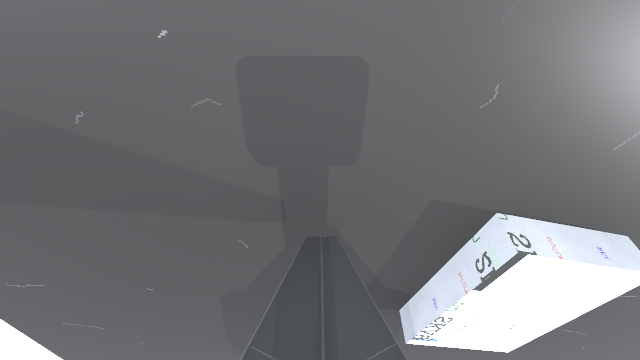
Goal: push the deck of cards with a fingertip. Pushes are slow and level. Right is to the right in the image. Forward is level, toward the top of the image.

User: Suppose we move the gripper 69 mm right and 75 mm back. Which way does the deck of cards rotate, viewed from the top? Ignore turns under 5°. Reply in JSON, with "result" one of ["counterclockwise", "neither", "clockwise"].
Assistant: {"result": "counterclockwise"}

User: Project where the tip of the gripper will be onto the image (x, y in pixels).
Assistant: [447, 322]

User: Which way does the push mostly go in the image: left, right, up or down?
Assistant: right

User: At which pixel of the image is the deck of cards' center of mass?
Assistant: [503, 296]
